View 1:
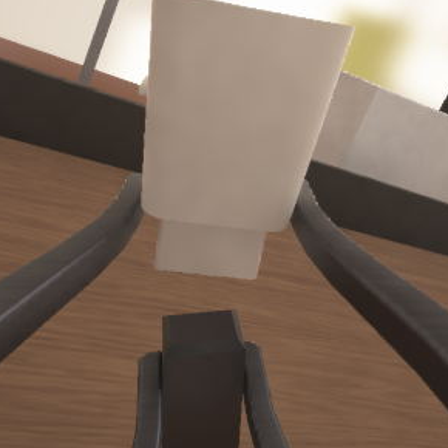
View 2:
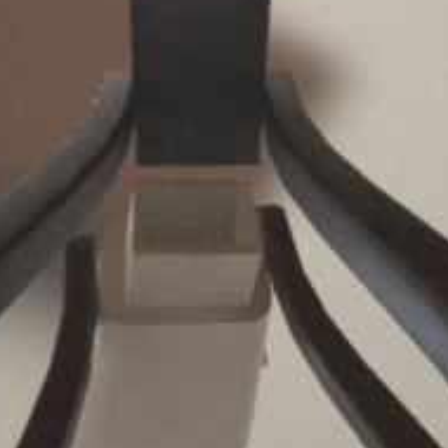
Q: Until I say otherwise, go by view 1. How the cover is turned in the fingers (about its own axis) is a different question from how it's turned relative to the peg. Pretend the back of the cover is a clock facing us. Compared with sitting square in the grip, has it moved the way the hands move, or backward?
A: It has moved backward, 4°.
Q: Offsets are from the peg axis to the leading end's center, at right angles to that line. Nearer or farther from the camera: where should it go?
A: nearer
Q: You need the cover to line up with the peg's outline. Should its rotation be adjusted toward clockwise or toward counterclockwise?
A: It should be adjusted toward counterclockwise.
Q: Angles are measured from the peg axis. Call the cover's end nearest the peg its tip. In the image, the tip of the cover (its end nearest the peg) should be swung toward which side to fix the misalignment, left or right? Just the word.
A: right
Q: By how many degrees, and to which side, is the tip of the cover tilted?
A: 8° to the left
